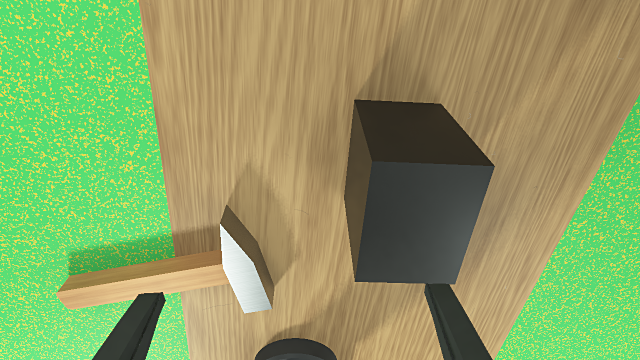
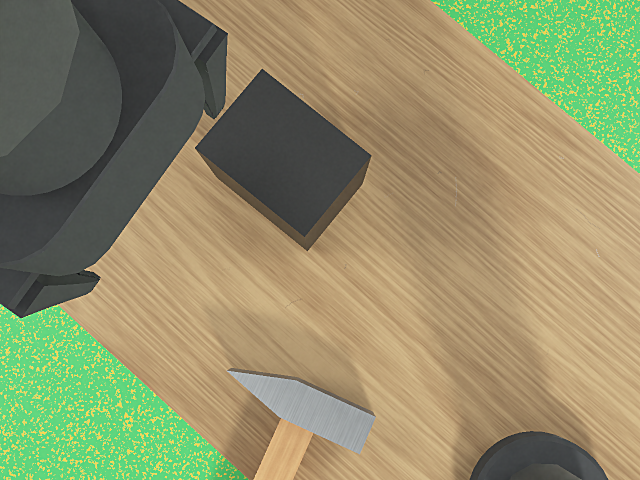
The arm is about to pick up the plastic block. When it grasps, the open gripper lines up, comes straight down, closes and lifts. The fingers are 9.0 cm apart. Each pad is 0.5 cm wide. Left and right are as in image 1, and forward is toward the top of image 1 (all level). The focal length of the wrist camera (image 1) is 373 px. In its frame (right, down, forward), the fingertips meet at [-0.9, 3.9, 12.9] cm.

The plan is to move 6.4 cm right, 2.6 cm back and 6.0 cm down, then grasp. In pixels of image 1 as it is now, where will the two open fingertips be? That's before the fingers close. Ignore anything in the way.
[337, 239] and [509, 233]

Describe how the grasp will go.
The fingers miss it, and close on air.

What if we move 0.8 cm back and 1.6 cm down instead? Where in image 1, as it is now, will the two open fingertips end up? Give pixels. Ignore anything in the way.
[181, 279] and [410, 272]

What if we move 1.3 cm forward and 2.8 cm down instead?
[181, 217] and [411, 210]
